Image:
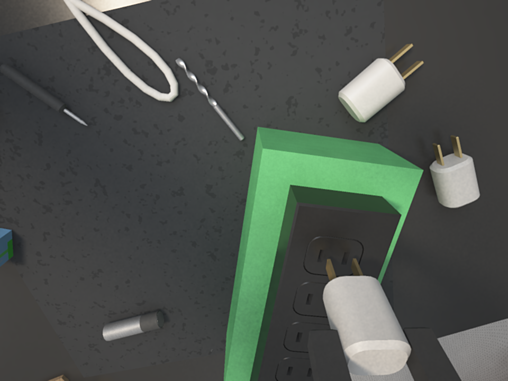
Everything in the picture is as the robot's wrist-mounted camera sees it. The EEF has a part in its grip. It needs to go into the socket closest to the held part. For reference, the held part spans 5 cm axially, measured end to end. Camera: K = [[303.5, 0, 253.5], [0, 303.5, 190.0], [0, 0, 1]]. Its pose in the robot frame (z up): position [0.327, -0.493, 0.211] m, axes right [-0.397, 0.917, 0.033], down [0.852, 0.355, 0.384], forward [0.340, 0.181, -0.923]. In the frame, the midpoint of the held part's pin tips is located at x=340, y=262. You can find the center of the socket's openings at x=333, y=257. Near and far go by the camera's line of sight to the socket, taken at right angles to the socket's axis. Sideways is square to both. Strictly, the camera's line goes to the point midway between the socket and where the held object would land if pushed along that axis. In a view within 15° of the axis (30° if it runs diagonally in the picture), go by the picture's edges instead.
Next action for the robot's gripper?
Swing the part's back end 5° to the right and 7° nearer to the camera, pivoting on its tip. Roll it 9° clockwise, as seen from its back end. Move the part 2.0 mm to the left and 1.8 mm nearer to the camera. Then push it straight in.

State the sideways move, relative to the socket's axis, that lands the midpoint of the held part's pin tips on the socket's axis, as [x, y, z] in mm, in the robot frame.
[0.4, -2.7, 0.0]

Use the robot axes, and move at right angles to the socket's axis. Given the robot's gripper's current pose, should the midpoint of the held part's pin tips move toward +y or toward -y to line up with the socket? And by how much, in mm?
2.7 mm -y

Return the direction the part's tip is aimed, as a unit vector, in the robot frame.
[-0.14, -0.05, -0.99]

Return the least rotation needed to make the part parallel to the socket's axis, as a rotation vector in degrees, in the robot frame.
[3, -8, 0]

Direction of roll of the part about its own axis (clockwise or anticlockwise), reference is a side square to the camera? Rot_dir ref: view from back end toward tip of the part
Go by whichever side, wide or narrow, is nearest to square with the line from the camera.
clockwise

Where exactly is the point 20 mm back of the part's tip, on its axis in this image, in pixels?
x=352, y=295

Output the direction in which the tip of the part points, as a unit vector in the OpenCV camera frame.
[-0.02, -0.52, 0.85]

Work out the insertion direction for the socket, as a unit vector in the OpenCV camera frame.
[-0.03, -0.38, 0.92]

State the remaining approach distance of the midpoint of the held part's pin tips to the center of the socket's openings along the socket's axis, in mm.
3.7 mm

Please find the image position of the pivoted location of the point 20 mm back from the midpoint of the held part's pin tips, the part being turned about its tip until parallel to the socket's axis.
x=354, y=290

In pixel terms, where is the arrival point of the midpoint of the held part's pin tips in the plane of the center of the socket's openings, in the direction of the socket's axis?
x=338, y=258

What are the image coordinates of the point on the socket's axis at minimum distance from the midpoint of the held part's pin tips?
x=335, y=261
